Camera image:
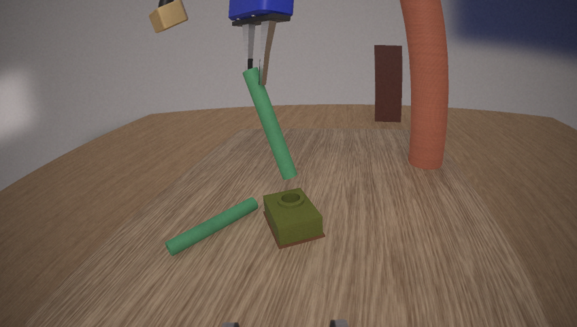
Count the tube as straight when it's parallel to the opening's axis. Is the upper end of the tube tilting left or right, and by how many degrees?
Left, 15.6 degrees
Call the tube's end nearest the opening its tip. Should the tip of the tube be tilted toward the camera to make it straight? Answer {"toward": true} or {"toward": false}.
{"toward": false}
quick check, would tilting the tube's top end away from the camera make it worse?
yes
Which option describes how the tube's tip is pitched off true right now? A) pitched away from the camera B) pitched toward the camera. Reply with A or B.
B
